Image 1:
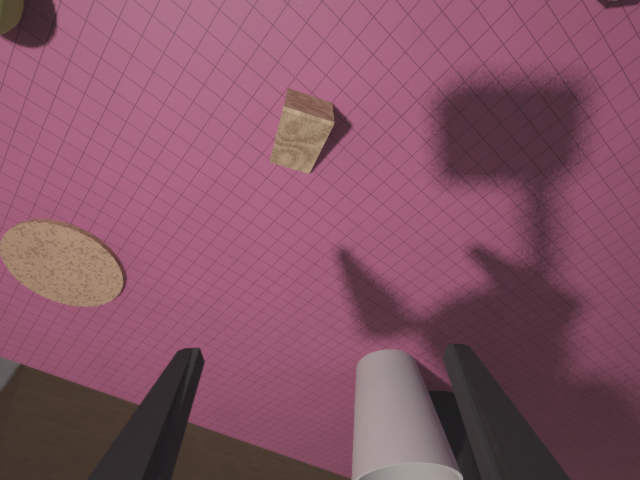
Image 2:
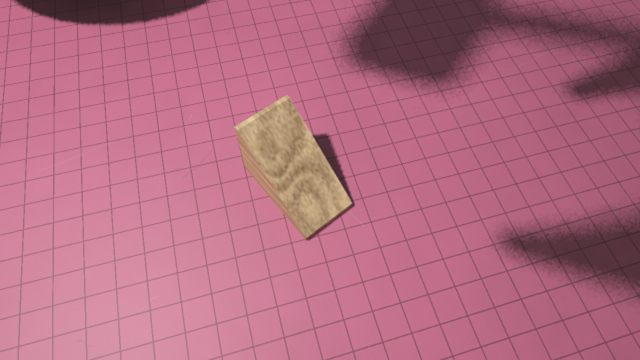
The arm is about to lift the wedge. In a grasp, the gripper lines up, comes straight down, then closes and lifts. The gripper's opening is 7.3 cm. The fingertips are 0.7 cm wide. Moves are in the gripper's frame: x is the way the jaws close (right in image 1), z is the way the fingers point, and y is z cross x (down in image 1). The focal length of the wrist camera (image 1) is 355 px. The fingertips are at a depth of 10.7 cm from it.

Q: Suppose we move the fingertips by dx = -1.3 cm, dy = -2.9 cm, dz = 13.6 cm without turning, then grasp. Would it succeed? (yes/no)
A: yes

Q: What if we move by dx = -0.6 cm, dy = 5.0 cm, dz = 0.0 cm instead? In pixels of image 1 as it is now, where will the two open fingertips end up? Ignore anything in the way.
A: (215, 432) and (403, 429)

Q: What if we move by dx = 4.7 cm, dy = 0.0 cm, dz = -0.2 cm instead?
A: (359, 357) and (605, 353)
